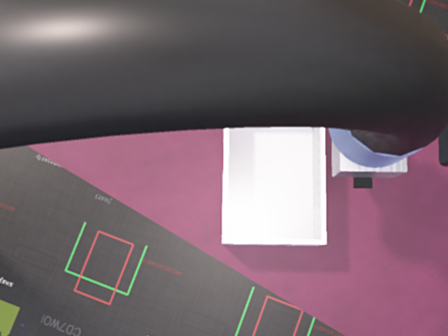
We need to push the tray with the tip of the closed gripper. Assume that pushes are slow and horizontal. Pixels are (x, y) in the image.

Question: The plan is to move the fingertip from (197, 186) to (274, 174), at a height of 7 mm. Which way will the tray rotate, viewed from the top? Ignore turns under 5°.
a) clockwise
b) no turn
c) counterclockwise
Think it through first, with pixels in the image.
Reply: In the image, it goes mostly right.
The center of mass is at (271, 173).
The push's line passes through the center of mass.
Pushing right, through the center of mass, slides it with almost no turn.
Answer: b
